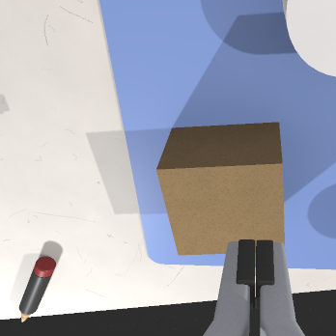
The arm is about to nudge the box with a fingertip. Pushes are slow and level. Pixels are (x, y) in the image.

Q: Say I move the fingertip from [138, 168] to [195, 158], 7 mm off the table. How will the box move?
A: It slides, and turns clockwise by about 15° (seen from above).
